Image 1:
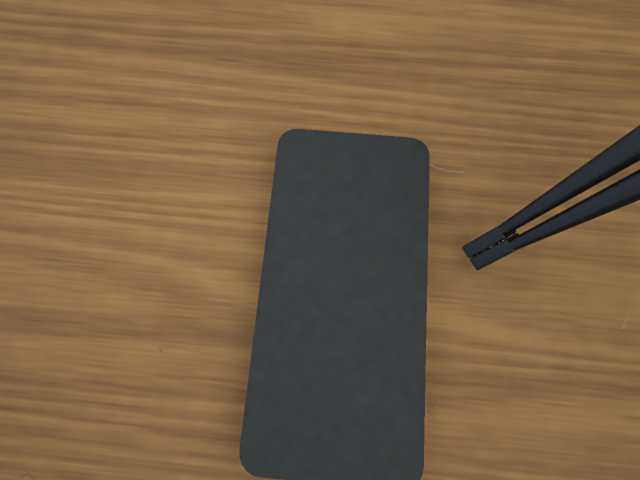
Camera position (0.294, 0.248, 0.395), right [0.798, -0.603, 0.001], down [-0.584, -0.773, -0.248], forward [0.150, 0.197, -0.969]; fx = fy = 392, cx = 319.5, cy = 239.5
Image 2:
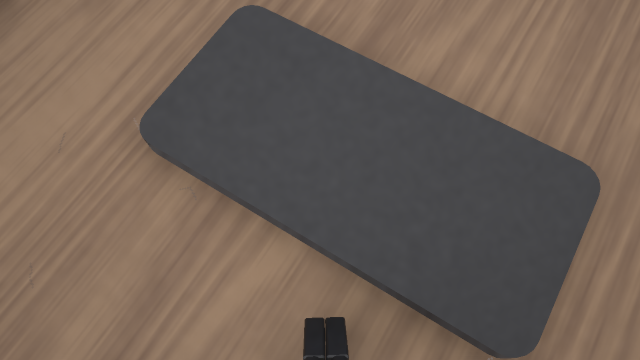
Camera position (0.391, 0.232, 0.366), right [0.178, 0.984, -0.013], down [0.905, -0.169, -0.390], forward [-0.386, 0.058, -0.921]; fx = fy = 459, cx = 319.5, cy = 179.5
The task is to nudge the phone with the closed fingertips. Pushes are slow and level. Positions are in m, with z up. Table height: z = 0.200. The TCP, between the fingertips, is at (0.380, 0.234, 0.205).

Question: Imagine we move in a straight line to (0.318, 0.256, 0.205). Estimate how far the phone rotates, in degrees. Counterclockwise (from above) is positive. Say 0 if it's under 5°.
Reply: 0

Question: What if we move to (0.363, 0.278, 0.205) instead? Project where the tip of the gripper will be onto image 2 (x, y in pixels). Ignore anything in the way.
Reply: (439, 263)
